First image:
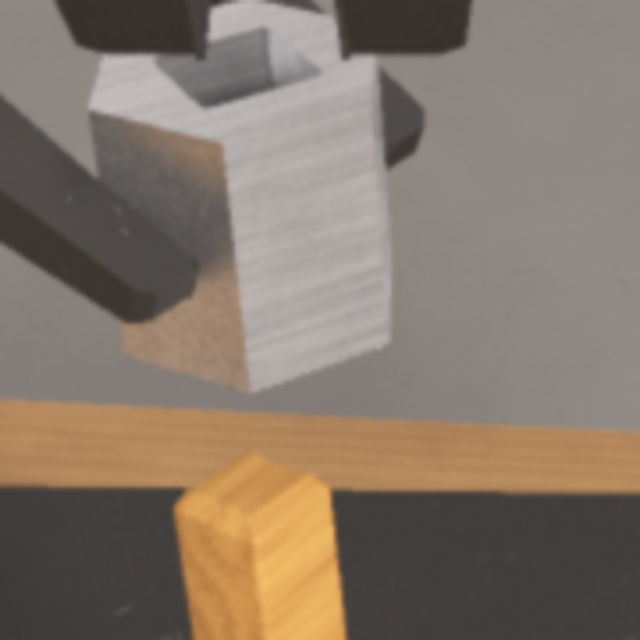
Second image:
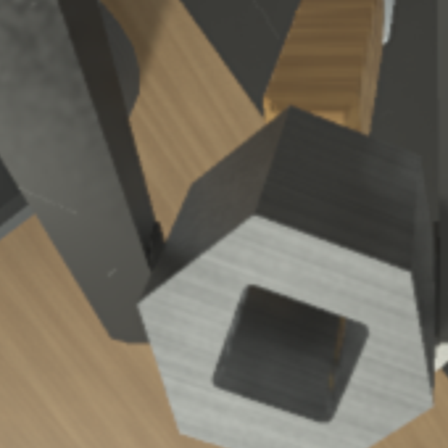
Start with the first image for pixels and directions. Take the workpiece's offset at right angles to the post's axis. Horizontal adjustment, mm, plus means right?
-3.6 mm
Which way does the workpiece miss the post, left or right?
right
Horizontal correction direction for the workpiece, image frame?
left
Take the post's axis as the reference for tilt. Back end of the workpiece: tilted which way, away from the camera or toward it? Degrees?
Toward the camera, 2.0°
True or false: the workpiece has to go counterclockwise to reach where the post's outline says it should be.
True.
